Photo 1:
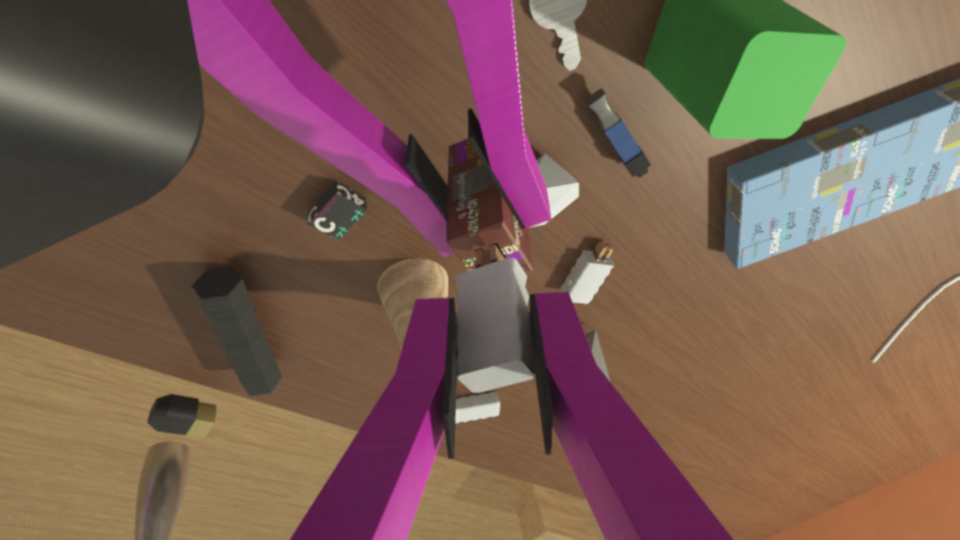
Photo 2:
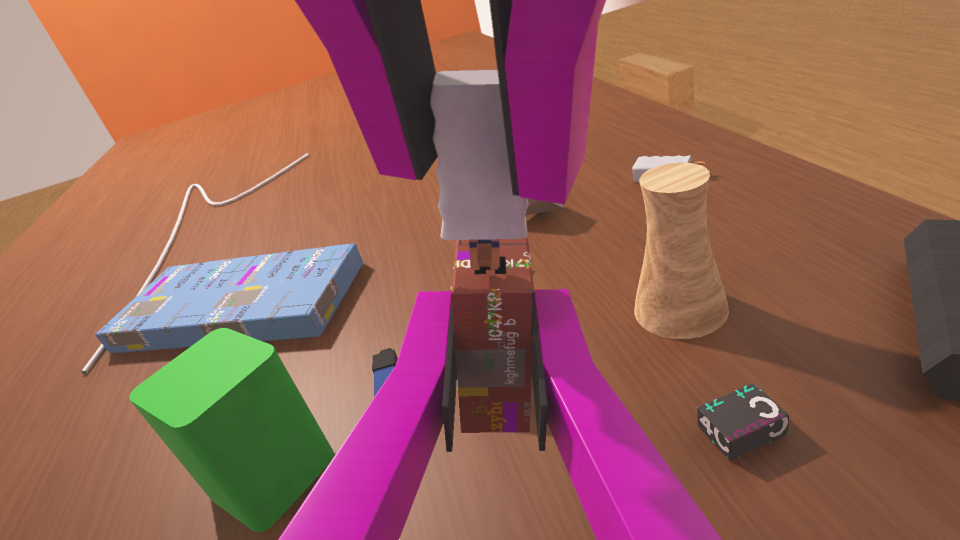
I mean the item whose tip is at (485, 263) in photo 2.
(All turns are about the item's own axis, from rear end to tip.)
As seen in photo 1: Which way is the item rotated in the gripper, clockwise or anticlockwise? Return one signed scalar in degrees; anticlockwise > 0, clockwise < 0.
23

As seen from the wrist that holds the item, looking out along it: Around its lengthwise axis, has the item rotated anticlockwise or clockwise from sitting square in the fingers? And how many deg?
Anticlockwise, 23°

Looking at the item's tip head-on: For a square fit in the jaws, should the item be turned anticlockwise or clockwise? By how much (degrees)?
Anticlockwise, 23°
